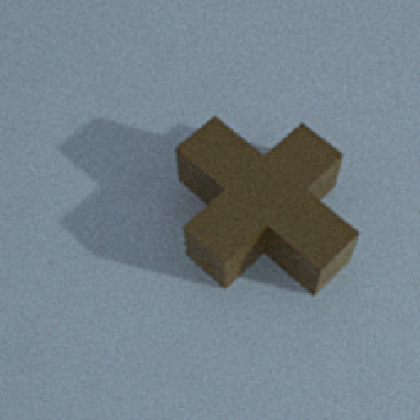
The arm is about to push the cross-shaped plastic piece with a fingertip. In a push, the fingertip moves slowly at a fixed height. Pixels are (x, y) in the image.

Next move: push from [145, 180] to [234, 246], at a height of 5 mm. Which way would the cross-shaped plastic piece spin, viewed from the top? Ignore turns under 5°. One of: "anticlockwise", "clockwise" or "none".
anticlockwise
